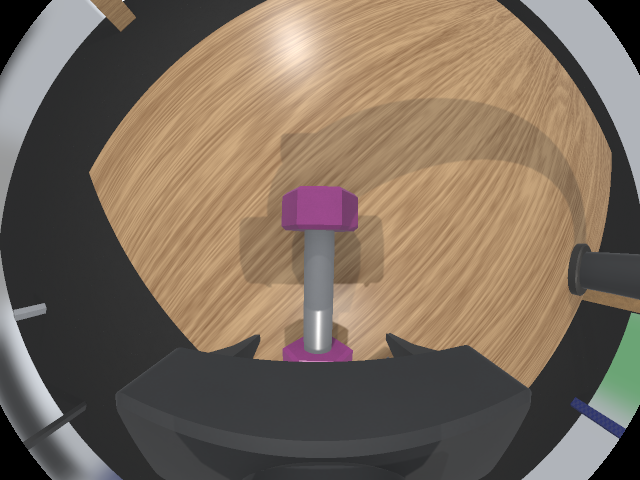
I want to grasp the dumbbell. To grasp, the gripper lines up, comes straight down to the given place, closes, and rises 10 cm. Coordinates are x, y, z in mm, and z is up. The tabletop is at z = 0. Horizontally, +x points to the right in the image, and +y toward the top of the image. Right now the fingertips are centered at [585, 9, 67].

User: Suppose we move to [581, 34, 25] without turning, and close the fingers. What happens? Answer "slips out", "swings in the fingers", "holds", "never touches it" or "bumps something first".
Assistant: holds

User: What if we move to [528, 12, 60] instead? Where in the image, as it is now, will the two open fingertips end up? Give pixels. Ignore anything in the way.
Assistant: [194, 320] and [302, 329]

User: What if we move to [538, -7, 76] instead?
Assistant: [197, 354] and [316, 365]

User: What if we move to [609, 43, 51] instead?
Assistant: [296, 285] and [413, 282]

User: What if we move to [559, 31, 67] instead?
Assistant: [222, 303] and [349, 306]

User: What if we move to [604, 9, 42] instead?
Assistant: [292, 326] and [400, 322]

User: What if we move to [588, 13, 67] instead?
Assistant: [265, 331] and [391, 329]

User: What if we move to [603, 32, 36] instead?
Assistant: [292, 295] and [399, 292]

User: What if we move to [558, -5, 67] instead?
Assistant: [227, 350] and [346, 355]
